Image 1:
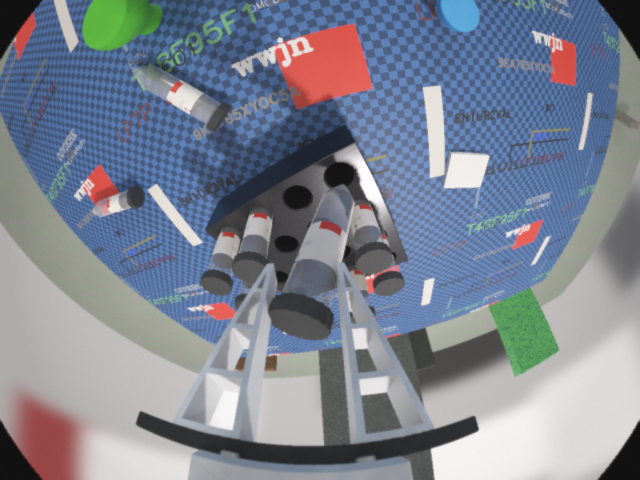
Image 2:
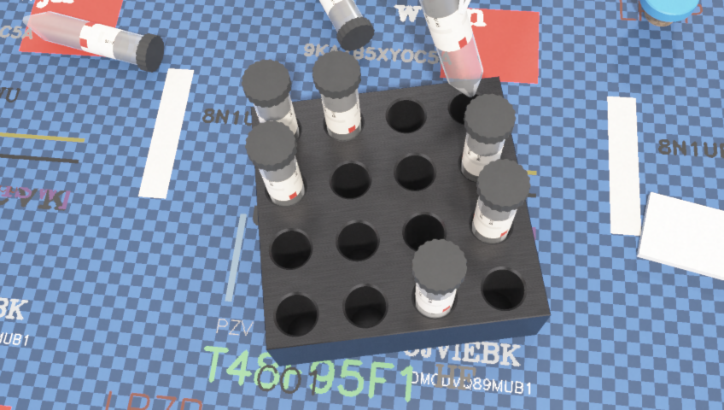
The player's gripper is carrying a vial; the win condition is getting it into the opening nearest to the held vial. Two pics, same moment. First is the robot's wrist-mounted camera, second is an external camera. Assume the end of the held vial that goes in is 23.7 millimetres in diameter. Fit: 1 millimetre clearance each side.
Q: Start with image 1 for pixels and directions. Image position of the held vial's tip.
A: (342, 187)
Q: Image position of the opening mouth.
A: (340, 176)
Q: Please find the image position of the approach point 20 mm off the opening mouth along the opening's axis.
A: (343, 188)
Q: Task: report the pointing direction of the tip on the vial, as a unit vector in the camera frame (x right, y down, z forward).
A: [0.24, -0.68, 0.70]
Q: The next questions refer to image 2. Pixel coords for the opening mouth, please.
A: (468, 107)
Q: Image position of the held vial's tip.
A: (470, 93)
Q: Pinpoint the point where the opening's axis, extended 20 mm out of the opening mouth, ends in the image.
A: (471, 92)
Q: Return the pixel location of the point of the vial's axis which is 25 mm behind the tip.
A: (463, 69)
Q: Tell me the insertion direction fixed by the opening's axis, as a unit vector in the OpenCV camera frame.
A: [0.05, 0.38, 0.92]
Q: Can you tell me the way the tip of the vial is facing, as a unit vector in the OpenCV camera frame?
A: [0.31, 0.47, 0.83]
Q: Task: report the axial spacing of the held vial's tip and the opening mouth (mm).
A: 18.4
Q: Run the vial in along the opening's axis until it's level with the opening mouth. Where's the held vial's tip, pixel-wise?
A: (468, 107)
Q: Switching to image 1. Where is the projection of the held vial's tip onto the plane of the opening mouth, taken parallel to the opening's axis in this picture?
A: (339, 176)
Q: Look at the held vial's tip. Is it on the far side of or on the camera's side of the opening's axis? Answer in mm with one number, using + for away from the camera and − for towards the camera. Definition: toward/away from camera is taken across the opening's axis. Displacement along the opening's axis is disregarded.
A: -0.2
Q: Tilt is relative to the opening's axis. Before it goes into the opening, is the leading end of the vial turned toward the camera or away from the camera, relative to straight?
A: away
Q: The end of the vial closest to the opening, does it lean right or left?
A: It leans right.
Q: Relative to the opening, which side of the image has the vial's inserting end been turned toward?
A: Right
